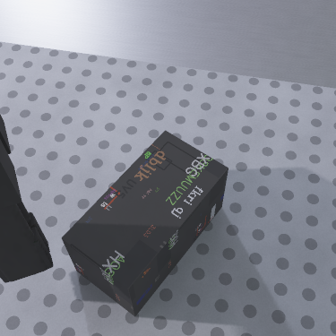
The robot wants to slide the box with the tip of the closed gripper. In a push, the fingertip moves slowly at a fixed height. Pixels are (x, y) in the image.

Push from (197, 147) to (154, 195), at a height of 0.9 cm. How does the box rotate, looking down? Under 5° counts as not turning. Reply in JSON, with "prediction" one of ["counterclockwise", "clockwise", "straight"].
{"prediction": "counterclockwise"}
